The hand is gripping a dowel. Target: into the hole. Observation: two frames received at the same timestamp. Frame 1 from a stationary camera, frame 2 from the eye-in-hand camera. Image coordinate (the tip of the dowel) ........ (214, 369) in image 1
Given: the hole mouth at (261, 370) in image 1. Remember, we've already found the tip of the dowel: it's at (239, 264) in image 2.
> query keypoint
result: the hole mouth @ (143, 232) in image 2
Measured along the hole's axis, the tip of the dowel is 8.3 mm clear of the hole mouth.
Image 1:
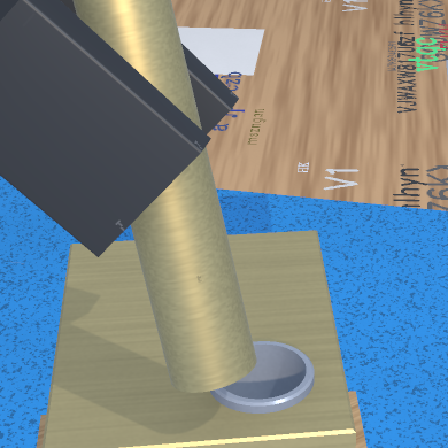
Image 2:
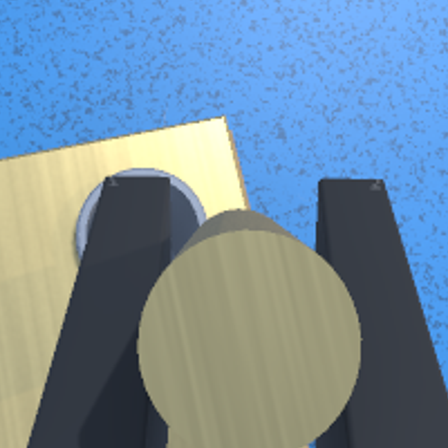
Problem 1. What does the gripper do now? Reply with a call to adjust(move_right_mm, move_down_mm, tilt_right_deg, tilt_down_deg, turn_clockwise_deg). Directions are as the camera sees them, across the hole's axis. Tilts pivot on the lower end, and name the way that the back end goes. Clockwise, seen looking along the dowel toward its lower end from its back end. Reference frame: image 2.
adjust(-11.8, -5.4, 7, -13, 0)
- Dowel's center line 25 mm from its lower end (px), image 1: (178, 224)
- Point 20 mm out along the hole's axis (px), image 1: (260, 269)
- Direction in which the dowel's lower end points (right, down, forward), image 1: [0.19, 0.96, 0.23]
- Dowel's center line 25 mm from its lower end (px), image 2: (241, 280)
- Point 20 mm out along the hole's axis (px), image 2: (153, 199)
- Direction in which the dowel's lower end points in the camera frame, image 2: [-0.01, 0.16, 0.99]
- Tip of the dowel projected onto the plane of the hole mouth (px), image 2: (230, 275)
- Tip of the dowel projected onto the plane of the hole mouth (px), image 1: (215, 412)
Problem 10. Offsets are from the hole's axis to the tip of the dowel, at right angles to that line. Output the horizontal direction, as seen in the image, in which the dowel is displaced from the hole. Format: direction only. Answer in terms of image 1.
left
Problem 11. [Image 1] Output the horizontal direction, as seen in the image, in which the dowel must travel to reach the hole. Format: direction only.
right
